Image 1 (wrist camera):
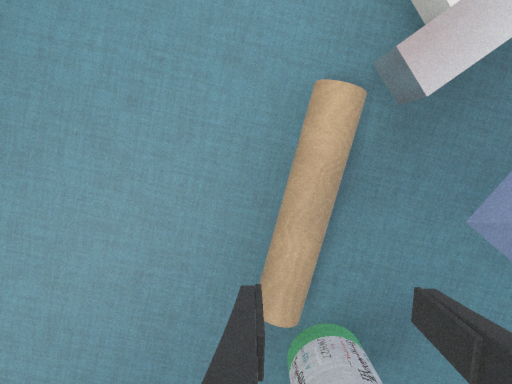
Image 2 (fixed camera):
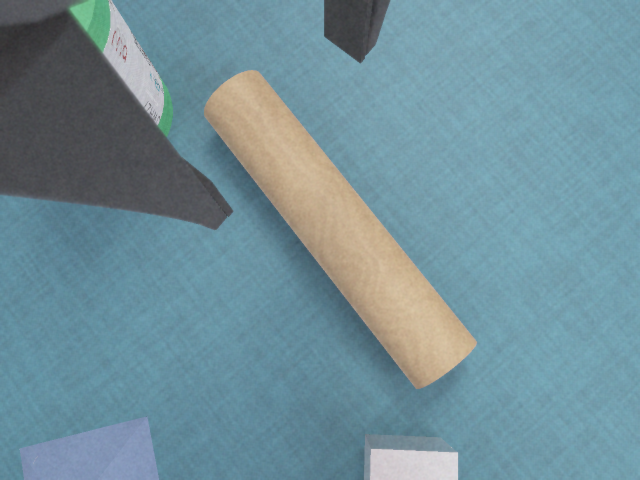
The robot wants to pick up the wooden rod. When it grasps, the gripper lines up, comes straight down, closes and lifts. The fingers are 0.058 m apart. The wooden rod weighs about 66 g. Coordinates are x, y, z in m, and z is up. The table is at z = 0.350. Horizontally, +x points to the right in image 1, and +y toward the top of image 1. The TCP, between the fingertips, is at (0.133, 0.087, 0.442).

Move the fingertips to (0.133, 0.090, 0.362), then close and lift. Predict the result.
It's held firmly, and lifts cleanly.
